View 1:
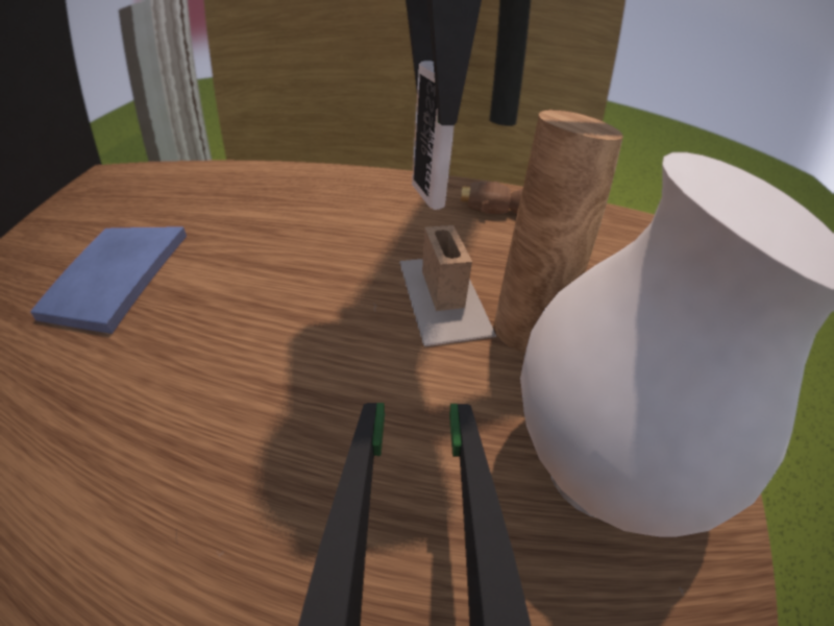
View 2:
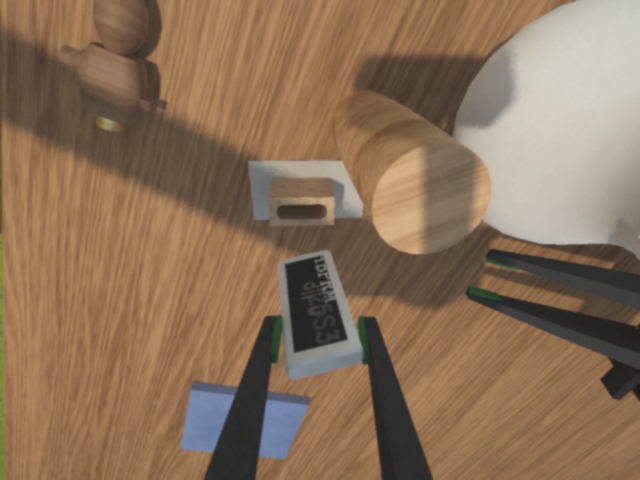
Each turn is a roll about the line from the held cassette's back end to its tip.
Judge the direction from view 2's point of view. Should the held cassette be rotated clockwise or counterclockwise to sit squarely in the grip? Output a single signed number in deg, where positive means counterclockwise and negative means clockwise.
-11
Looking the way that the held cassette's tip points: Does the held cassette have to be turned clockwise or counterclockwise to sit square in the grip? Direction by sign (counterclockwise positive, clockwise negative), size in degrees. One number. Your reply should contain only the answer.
-11
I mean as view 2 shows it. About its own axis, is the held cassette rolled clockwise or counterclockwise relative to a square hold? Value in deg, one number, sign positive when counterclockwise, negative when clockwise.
11
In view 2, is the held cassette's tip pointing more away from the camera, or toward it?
Away
